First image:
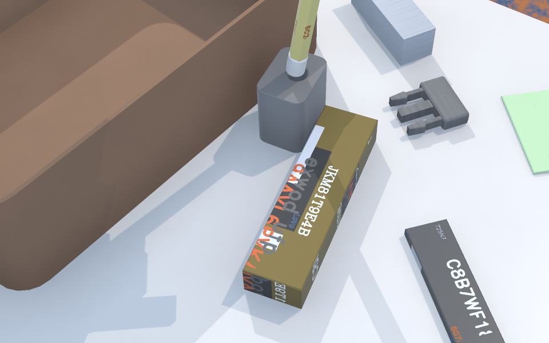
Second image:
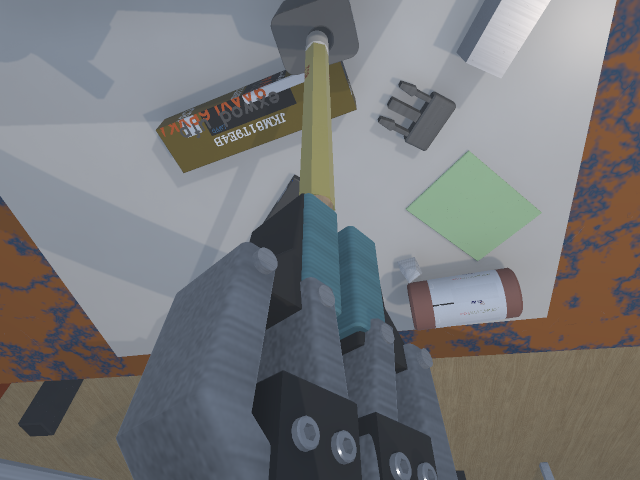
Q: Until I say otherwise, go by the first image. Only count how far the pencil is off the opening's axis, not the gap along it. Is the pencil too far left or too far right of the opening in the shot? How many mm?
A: Left, 1 mm

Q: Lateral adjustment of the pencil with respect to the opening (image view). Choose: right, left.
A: Right

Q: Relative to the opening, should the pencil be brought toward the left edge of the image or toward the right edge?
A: It should be brought toward the right edge.

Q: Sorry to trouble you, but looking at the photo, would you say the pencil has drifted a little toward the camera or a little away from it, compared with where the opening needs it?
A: toward

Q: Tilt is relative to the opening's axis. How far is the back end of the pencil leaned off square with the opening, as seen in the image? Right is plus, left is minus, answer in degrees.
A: 8°

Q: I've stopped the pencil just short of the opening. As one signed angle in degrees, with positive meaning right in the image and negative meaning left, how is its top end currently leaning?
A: 8°

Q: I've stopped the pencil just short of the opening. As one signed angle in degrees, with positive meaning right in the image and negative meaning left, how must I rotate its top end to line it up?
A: -8°

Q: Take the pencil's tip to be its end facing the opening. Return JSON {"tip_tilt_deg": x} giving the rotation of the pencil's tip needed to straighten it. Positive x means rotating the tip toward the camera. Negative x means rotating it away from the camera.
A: {"tip_tilt_deg": 5}

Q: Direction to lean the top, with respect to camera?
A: Away from the camera.

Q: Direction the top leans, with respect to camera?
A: Toward the camera.
